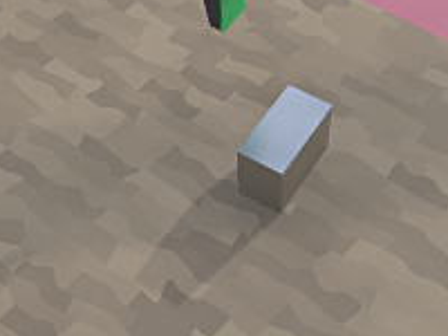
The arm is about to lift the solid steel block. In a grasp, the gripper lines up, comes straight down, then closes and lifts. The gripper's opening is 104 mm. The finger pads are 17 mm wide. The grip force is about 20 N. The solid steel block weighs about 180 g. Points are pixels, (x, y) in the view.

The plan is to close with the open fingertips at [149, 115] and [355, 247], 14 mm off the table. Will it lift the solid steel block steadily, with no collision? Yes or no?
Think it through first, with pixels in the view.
Way in: clear.
The fingers overlap it by 15 mm from their tips.
Width at the pads: 20 mm
Once gripped, the pads press on it head-on.
Weight: about 180 g
Center of mass: [284, 149], 18 mm horizontally from the middle of where it's gripped
The pads can hold that.
Answer: Yes
